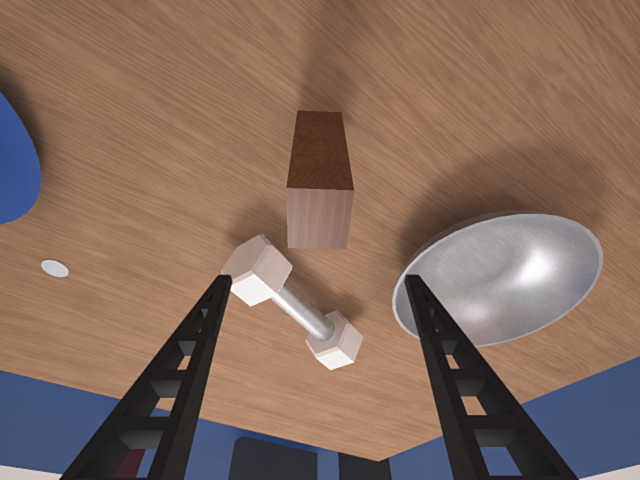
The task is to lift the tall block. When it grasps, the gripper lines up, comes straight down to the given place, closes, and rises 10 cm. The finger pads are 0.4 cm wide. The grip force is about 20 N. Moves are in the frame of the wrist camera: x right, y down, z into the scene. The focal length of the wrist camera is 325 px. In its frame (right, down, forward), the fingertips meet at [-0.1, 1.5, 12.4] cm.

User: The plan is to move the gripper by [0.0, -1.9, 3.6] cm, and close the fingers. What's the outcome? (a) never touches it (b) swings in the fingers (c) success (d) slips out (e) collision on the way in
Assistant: a
